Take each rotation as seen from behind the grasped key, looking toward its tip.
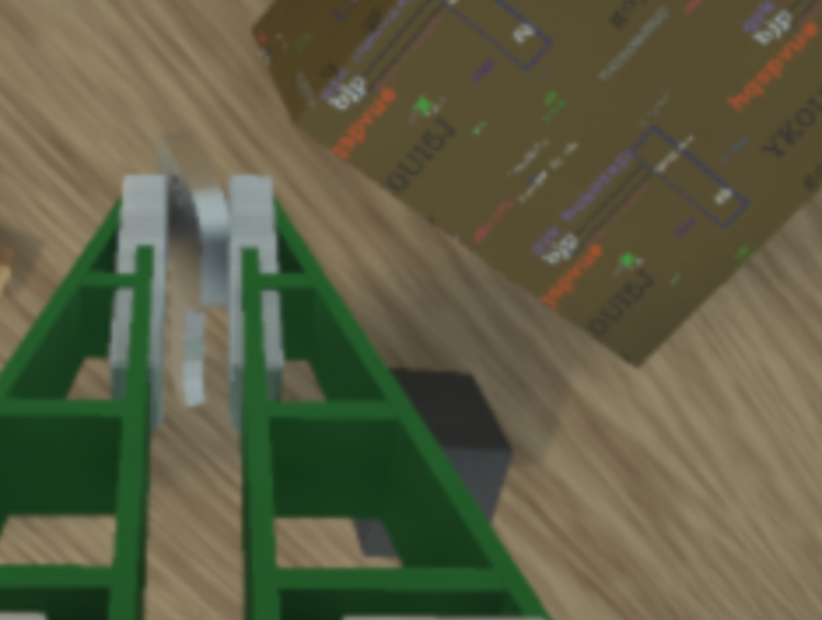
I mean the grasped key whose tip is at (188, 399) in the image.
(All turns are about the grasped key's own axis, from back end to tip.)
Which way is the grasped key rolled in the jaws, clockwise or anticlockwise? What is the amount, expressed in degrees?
19 degrees anticlockwise
